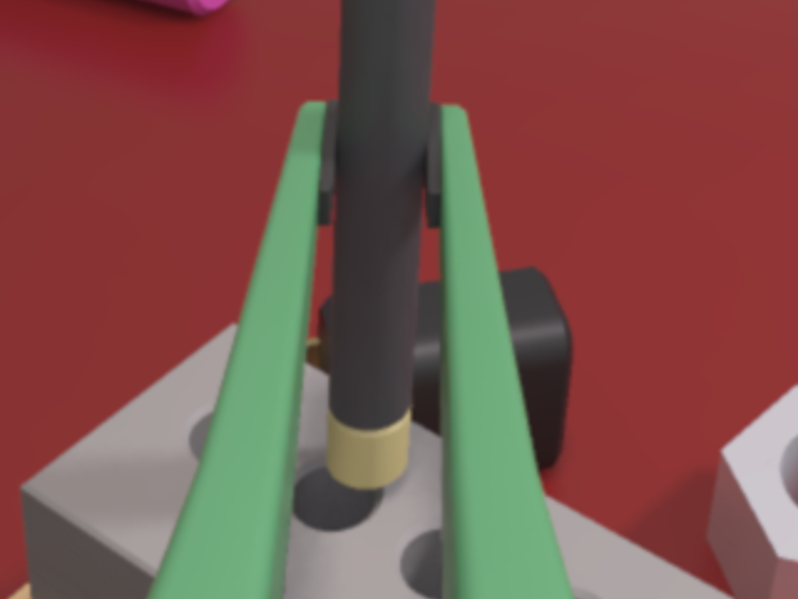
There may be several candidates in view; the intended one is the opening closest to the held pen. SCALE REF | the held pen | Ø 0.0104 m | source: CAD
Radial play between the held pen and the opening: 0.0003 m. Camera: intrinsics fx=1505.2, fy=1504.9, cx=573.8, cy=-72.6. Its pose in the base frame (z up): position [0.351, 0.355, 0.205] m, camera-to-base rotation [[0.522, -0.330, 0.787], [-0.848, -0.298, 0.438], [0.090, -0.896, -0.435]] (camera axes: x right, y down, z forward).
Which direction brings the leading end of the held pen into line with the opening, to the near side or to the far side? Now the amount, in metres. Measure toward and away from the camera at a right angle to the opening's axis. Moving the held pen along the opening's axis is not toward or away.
near side, 0.0028 m

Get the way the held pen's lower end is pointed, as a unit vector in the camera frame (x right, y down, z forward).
[-0.09, 0.90, 0.42]

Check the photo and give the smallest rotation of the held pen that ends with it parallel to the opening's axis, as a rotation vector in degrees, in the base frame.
[0, -1, 0]

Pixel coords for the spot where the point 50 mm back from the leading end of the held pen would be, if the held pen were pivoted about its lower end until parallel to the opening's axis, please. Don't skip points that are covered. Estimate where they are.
(379, 140)

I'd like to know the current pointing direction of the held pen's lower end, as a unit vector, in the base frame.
[-0.01, 0.00, -1.00]

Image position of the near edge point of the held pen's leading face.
(366, 488)

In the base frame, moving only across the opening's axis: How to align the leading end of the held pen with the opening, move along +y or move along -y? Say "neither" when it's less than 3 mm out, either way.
neither

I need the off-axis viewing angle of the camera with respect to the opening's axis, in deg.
43.3°

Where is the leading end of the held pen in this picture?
(366, 463)

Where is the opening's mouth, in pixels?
(333, 492)

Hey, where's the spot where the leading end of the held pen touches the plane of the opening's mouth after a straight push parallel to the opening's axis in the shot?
(366, 475)

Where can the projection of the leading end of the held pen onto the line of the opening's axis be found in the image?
(334, 480)

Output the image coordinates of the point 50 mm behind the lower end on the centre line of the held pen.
(382, 137)

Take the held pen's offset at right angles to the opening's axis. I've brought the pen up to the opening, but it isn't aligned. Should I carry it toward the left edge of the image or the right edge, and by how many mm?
The left edge, 4.1 mm

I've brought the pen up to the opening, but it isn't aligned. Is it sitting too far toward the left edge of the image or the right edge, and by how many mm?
The right edge, 4.1 mm

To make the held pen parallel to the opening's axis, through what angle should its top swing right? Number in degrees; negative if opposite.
-0.3

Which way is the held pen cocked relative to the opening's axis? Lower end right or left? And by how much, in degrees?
left, 0.3°

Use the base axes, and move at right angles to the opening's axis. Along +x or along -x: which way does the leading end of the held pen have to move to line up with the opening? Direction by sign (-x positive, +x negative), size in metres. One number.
0.0047

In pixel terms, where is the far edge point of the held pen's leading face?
(367, 439)

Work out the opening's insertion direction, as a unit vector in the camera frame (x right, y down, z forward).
[-0.09, 0.90, 0.44]
